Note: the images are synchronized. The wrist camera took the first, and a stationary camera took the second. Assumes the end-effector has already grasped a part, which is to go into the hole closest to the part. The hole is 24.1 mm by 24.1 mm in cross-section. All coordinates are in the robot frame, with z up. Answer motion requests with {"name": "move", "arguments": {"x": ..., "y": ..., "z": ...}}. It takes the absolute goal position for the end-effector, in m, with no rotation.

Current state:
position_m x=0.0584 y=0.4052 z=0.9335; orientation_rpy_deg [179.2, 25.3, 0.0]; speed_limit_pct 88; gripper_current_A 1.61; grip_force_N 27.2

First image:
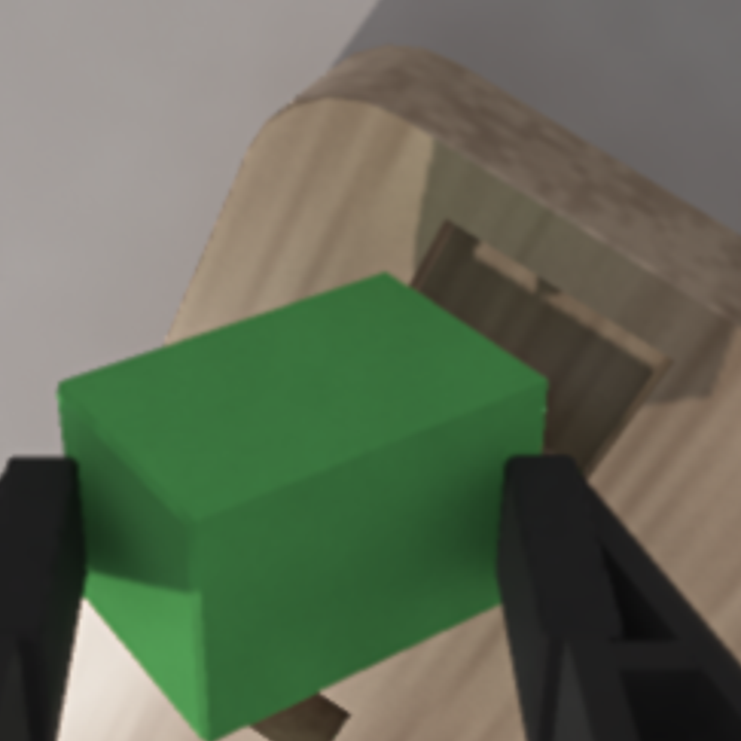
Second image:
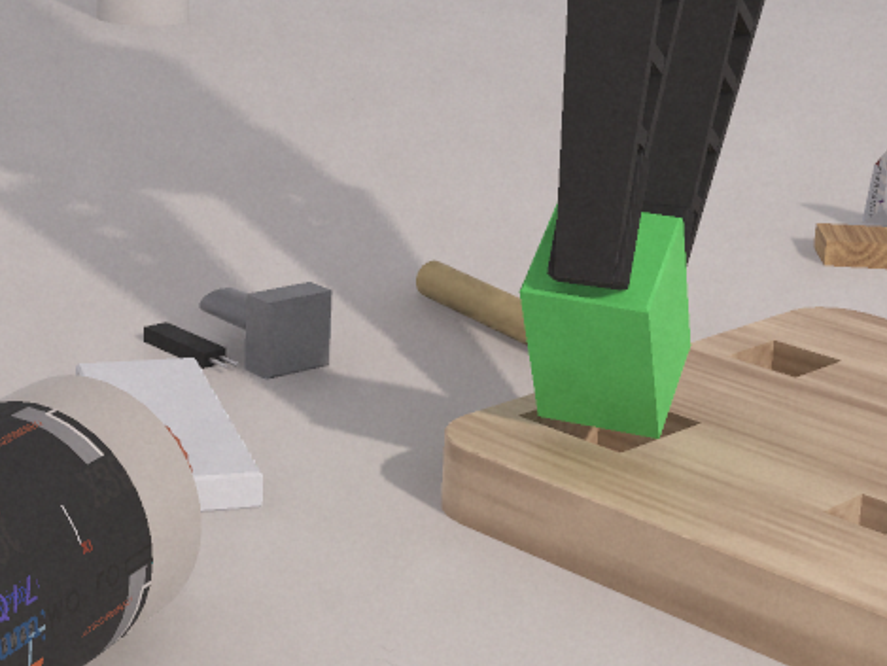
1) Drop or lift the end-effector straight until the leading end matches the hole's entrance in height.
{"name": "move", "arguments": {"x": 0.0584, "y": 0.4052, "z": 0.9259}}
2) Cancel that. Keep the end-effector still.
{"name": "move", "arguments": {"x": 0.0584, "y": 0.4052, "z": 0.9335}}
